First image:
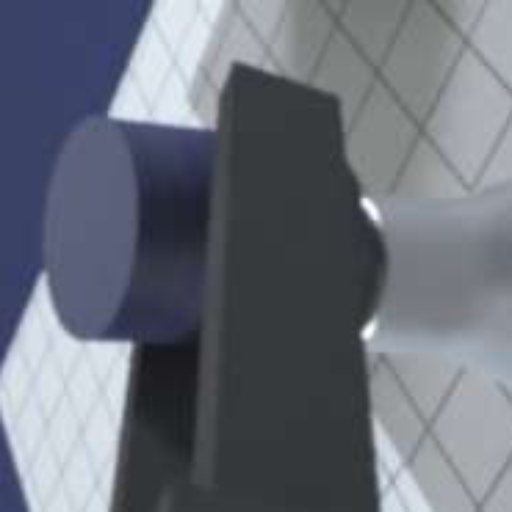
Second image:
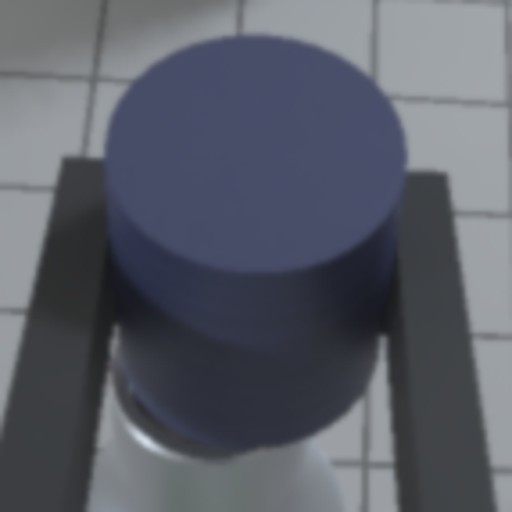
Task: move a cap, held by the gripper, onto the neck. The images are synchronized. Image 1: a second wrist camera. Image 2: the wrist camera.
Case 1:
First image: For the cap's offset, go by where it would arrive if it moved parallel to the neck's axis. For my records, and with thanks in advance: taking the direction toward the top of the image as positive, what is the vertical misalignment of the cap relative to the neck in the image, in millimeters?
+3 mm
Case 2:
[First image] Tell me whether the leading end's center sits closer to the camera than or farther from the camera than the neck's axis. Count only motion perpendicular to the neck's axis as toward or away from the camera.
Closer
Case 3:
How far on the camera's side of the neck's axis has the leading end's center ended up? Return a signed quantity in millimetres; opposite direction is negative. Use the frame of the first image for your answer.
1
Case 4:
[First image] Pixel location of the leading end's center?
[309, 243]
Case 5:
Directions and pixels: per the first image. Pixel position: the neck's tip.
[339, 271]
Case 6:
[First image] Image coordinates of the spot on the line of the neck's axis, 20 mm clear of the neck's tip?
[191, 263]
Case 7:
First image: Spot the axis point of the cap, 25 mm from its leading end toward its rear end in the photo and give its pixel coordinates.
[114, 230]
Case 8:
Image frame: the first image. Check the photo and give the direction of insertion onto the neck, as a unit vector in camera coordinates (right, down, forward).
[0.83, 0.07, 0.56]
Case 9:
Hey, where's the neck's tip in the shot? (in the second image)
[212, 371]
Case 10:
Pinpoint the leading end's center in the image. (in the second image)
[250, 336]
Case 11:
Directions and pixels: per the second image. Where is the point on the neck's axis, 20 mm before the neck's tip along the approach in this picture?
[213, 250]
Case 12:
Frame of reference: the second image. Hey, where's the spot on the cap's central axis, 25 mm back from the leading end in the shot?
[256, 171]
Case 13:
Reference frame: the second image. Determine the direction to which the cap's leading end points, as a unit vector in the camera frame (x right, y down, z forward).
[-0.09, 0.58, 0.81]
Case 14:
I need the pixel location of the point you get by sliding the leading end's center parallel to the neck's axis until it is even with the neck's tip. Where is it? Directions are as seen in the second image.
[249, 366]
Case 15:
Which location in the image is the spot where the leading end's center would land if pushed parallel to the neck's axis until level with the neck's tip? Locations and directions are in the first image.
[347, 245]
